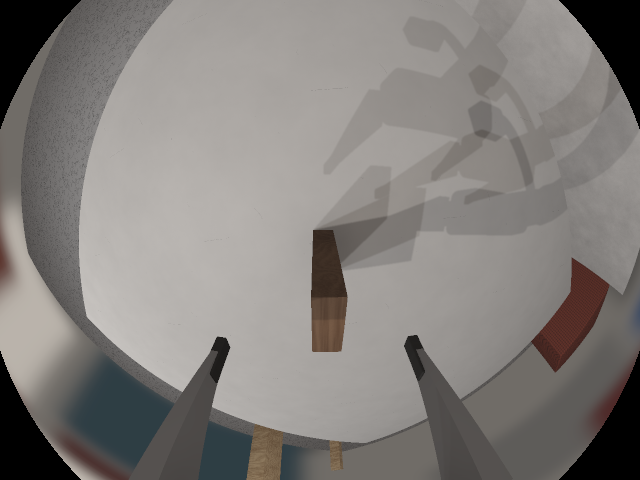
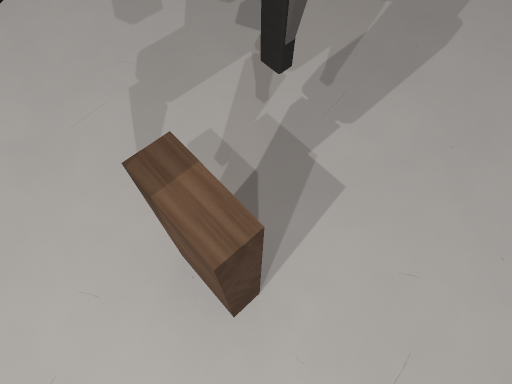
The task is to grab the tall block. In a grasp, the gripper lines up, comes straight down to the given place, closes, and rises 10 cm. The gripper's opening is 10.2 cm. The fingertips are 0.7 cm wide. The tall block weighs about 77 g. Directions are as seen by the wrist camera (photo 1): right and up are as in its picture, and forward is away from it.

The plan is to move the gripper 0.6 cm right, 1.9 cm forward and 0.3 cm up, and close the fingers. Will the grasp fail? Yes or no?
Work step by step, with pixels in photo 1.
Open fingertips: (248, 326) and (404, 322)
Their height above the table: 11.8 cm
Way in: clear.
Between the pads: nothing. They close 0.3 cm short of it.
Answer: Yes
